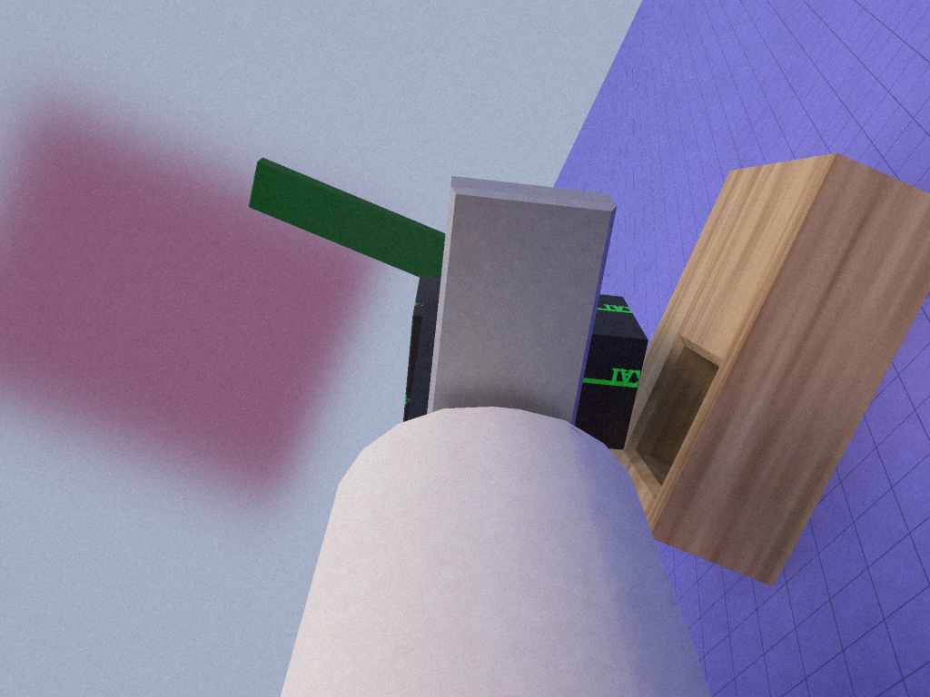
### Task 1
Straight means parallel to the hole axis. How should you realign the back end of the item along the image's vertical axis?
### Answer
Tilt it up
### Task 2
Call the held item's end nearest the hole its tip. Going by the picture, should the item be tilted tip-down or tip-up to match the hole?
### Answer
tip-down
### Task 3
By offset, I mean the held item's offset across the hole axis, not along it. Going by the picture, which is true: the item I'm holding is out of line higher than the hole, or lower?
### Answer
higher
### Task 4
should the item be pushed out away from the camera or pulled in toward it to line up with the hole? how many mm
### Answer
pulled in toward the camera, 6.9 mm
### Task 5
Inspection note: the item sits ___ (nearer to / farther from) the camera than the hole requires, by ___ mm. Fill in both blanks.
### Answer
Farther from, 6.9 mm
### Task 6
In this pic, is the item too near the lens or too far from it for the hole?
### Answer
Too far
